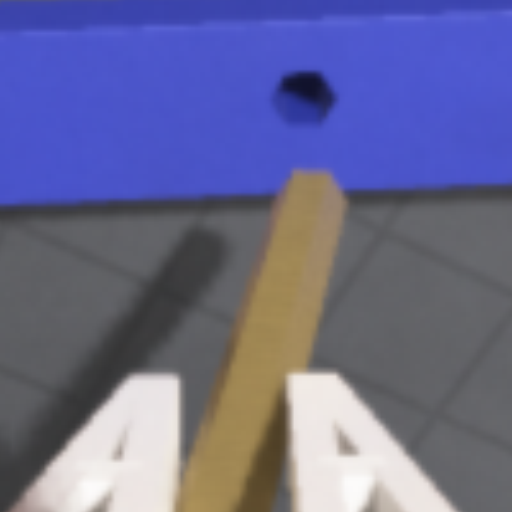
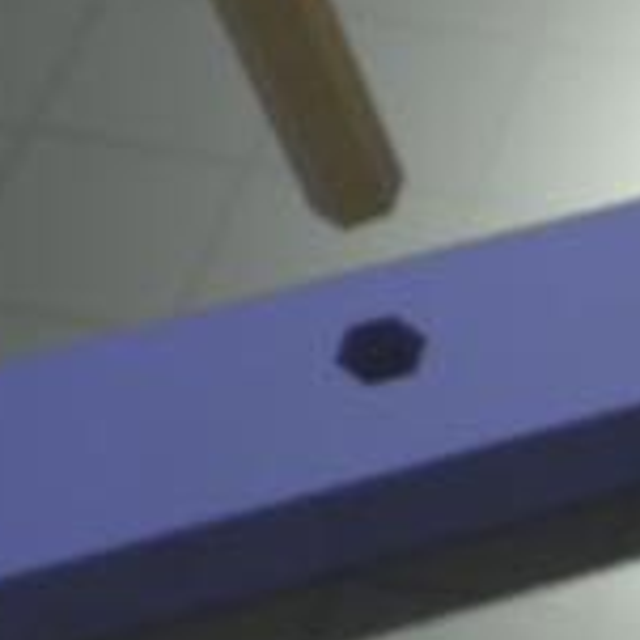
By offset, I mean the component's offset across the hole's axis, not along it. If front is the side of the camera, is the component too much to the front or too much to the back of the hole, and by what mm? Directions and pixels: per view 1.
Too much to the back, 2.0 mm.

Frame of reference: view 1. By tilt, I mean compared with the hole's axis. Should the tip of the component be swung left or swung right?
It should be swung left.
